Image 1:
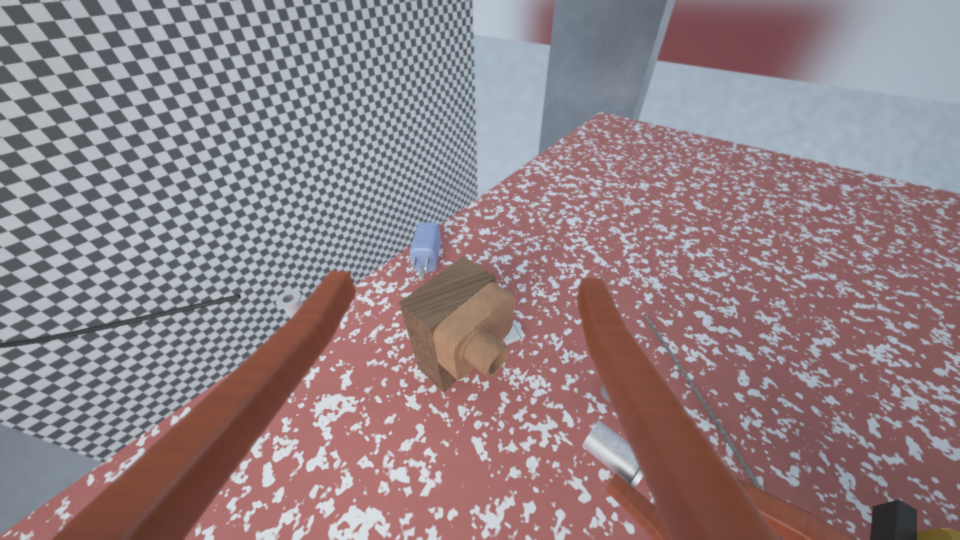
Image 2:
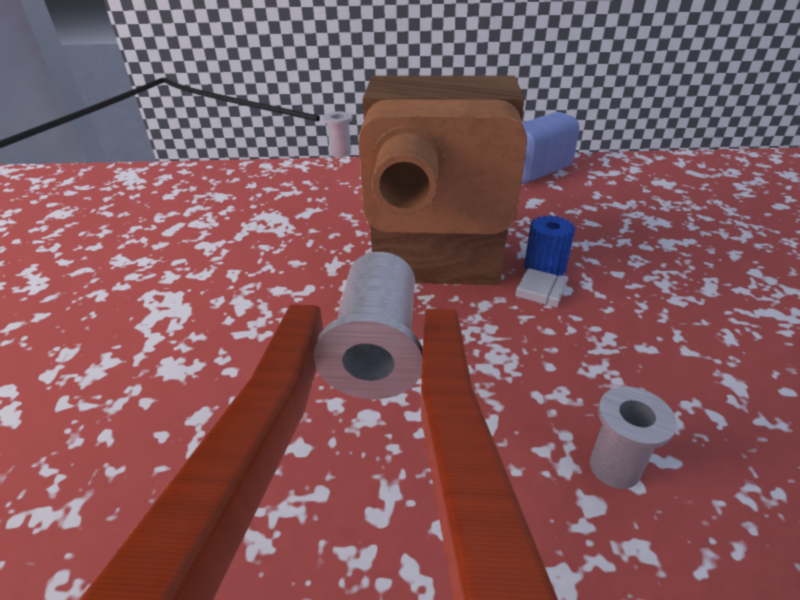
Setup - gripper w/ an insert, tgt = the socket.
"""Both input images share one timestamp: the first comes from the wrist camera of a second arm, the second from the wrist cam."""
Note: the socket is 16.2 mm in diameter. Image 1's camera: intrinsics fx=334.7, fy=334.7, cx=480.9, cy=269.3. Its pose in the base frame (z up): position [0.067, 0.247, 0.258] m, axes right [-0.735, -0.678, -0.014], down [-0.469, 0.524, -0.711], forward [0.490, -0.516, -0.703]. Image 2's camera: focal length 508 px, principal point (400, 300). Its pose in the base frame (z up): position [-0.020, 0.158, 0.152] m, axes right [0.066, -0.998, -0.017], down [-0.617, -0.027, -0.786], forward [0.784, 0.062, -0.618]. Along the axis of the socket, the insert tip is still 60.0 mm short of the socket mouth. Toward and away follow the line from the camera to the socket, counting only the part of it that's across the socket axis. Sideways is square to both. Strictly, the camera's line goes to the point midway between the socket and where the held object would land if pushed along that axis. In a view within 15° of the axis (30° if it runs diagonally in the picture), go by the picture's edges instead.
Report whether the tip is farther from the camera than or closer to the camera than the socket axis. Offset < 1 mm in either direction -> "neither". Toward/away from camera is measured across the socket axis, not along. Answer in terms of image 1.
Closer
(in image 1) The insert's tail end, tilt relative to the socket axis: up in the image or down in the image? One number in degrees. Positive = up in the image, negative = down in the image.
0.0
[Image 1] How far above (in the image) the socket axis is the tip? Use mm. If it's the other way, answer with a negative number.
1
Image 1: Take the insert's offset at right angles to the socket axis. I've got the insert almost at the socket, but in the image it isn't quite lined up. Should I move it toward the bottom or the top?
bottom
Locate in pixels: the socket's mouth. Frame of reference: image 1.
(498, 362)
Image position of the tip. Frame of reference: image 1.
(590, 432)
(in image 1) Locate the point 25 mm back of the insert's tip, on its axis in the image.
(640, 472)
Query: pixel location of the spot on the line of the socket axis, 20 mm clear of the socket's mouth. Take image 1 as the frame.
(525, 384)
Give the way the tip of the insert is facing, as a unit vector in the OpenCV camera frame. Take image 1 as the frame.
[-0.74, -0.47, 0.49]
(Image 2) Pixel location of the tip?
(381, 280)
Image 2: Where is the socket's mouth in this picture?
(404, 185)
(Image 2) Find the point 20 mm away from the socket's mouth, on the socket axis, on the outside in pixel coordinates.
(400, 216)
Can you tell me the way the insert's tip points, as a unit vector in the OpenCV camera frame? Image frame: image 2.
[0.07, -0.62, 0.78]
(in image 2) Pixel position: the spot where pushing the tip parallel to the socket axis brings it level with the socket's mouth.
(399, 167)
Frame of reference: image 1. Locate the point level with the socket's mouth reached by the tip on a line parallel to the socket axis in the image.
(496, 358)
